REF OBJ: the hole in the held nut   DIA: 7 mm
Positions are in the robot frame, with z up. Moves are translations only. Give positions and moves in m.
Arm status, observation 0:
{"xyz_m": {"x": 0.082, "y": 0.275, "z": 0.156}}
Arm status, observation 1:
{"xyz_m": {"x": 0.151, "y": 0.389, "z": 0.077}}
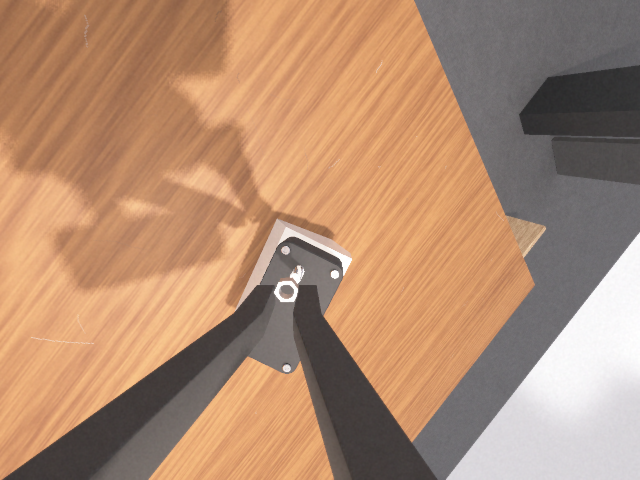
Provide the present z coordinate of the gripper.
0.077 m
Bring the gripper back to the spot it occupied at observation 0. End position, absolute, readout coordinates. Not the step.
{"x": 0.082, "y": 0.275, "z": 0.156}
